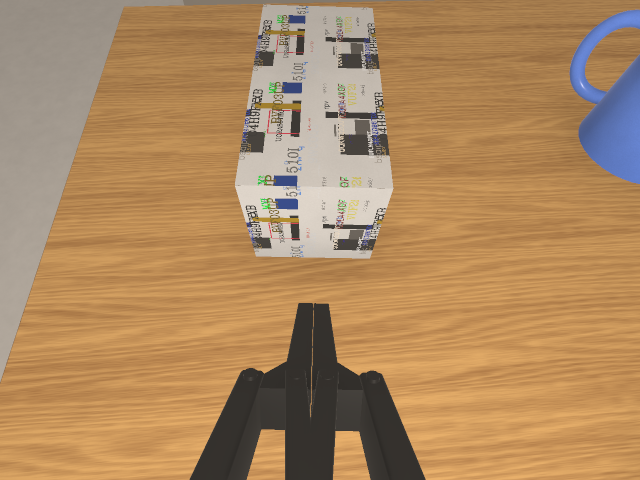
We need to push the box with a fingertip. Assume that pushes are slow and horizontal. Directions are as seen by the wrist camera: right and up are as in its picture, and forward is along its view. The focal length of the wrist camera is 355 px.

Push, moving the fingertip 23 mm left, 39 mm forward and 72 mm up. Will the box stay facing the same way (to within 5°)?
No
